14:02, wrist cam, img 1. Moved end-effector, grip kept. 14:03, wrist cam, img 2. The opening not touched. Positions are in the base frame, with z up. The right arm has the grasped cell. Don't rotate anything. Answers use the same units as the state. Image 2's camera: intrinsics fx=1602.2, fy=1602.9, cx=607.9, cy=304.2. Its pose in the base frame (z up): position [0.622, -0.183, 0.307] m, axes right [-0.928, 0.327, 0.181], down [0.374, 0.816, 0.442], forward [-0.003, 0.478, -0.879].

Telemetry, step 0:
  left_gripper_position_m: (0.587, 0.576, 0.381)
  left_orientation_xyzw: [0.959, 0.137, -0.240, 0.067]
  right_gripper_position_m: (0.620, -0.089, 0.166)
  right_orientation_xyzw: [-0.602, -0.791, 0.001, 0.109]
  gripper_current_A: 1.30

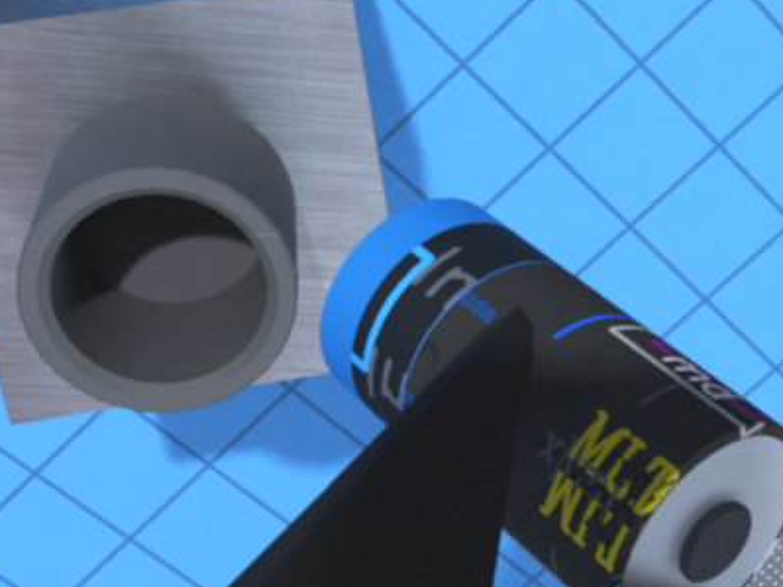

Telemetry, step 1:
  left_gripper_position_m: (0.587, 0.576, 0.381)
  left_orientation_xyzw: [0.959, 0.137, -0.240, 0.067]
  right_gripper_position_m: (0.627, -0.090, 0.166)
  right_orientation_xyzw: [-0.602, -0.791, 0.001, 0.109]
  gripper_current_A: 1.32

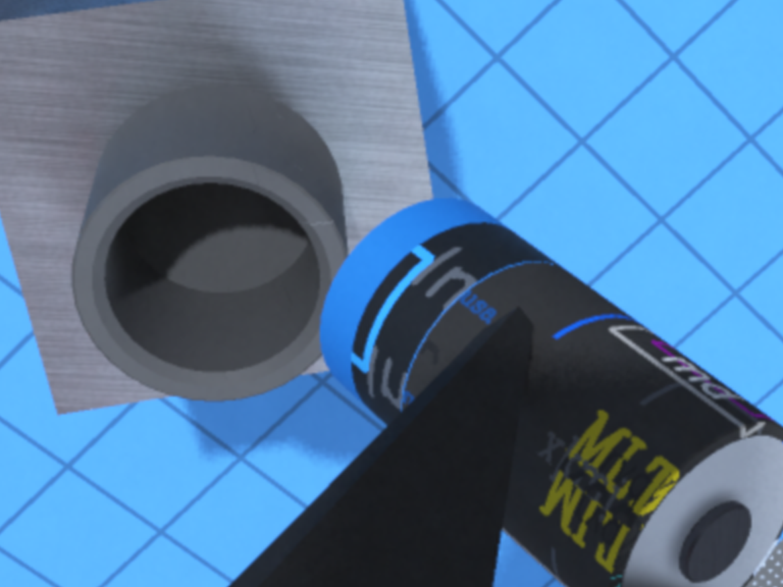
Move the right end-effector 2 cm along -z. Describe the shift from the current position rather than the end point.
(0.000, 0.000, -0.020)
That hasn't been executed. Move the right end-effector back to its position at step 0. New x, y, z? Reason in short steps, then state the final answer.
Now at (0.627, -0.090, 0.166)
Move by (-0.007, 0.001, 0.000)
x: 0.627 - 0.007 = 0.620
y: -0.090 + 0.001 = -0.089
z: 0.166 + 0.000 = 0.166
Answer: (0.620, -0.089, 0.166)
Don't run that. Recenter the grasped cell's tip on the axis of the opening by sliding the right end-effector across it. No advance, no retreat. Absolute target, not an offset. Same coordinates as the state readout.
(0.652, -0.091, 0.166)
